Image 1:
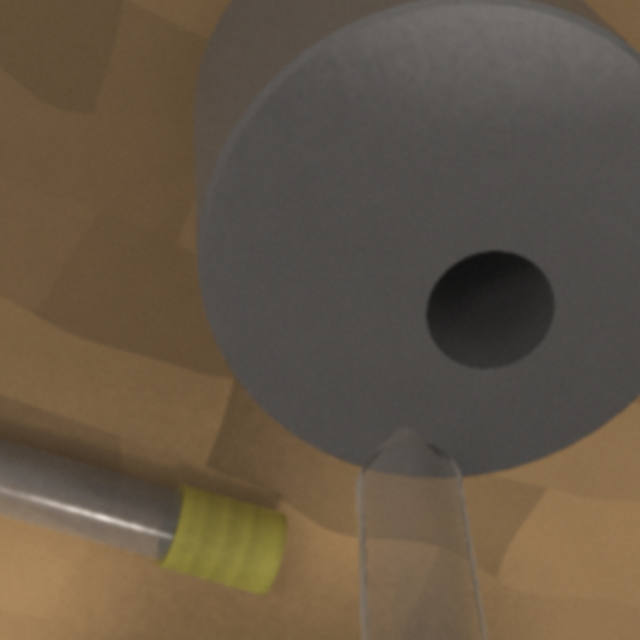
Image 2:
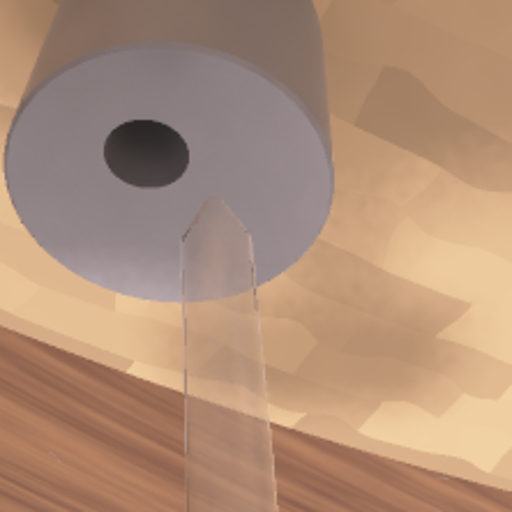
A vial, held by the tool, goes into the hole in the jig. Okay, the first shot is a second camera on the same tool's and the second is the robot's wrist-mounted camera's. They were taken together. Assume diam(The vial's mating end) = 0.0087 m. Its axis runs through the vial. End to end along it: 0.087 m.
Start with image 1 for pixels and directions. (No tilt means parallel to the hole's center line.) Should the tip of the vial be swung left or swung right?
It should be swung left.

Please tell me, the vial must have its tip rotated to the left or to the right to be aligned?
To the left.

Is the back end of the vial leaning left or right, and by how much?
Left, 5°

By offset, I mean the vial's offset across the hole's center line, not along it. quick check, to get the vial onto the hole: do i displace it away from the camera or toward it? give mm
toward the camera, 0.7 mm

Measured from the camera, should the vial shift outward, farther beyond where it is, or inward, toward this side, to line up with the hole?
Inward

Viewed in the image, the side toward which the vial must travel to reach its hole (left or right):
Right

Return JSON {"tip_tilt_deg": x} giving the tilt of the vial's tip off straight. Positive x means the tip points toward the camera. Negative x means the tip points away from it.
{"tip_tilt_deg": -3}
